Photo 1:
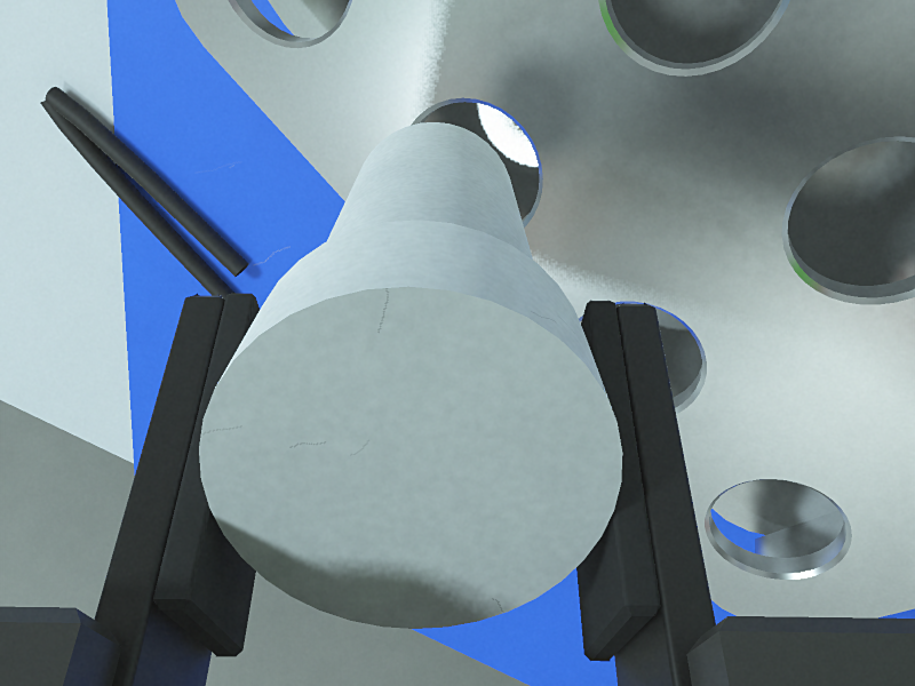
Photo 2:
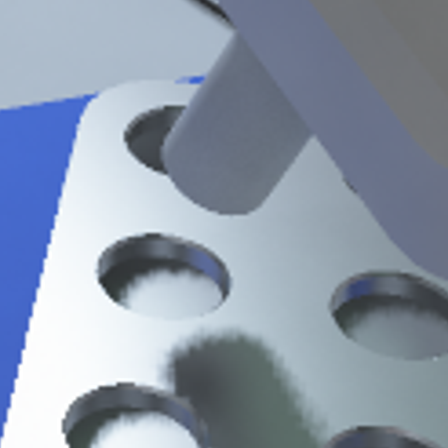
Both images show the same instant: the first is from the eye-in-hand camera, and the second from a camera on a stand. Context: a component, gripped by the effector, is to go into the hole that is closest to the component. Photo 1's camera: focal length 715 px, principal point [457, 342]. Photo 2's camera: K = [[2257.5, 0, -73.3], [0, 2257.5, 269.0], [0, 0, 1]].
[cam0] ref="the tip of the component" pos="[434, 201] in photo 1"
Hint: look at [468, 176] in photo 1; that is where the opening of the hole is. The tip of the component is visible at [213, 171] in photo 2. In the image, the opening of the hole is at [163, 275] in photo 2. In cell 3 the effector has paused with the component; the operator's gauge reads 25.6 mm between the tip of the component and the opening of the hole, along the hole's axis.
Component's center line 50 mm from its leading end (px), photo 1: [419, 384]
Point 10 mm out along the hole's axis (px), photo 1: [448, 196]
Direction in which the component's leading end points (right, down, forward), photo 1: [-0.01, -0.46, 0.89]
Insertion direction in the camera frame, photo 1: [0.33, -0.50, 0.80]
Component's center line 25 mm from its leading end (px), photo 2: [271, 87]
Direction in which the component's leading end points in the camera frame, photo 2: [-0.31, 0.57, 0.76]
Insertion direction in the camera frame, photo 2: [-0.06, 0.77, 0.63]
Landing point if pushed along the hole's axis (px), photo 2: [195, 277]
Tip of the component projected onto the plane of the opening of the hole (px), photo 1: [489, 148]
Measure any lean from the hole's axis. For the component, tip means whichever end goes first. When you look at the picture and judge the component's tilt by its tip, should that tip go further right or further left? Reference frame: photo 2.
The tip should go further right.
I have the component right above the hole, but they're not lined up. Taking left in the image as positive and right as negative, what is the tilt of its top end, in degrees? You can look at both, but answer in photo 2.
-18°
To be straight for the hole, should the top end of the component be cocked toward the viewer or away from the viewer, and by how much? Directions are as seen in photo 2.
Away from the viewer, 11°
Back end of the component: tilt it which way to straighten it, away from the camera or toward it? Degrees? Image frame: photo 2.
Away from the camera, 11°
